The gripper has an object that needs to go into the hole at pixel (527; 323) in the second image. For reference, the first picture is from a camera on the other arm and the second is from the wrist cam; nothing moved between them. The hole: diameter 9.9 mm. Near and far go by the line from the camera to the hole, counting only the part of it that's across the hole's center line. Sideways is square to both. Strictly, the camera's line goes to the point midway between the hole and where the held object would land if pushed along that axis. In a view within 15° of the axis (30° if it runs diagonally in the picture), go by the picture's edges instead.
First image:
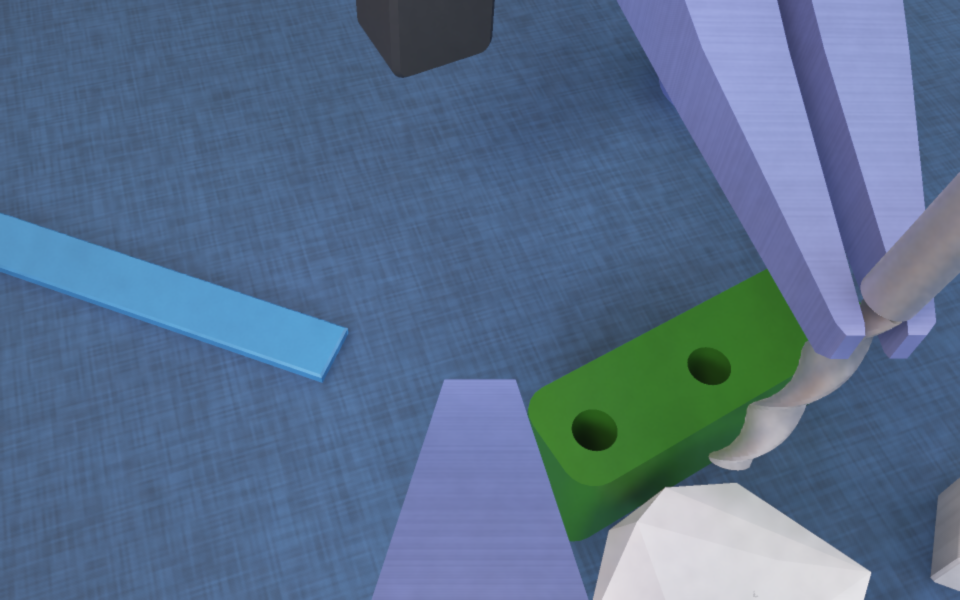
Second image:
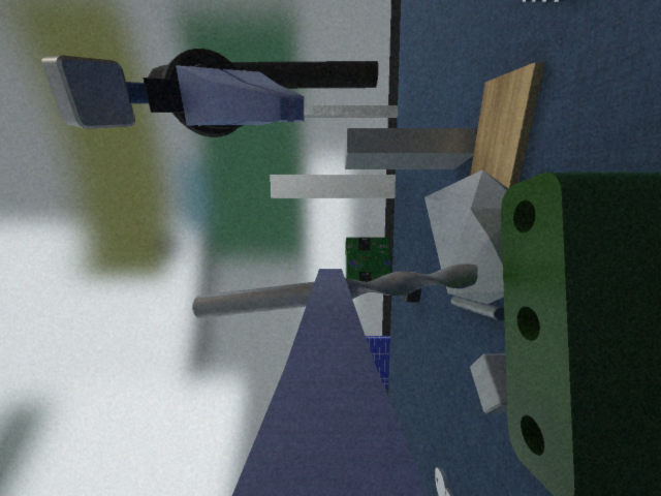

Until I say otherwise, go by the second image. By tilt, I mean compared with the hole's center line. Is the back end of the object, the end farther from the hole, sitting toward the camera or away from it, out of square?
Away from it

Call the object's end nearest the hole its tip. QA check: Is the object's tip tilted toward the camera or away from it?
The tip is tilted 5° toward the camera.

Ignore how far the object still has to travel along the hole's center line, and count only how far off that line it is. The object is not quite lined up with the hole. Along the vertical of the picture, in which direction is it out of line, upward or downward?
Upward

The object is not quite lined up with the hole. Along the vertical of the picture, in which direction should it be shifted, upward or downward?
Downward

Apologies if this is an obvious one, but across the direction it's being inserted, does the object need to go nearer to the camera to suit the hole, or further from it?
nearer

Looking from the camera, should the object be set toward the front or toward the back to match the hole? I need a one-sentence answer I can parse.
It should be set toward the front.

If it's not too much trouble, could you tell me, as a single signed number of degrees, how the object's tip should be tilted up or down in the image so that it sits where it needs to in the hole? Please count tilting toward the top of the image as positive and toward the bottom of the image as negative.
-7°
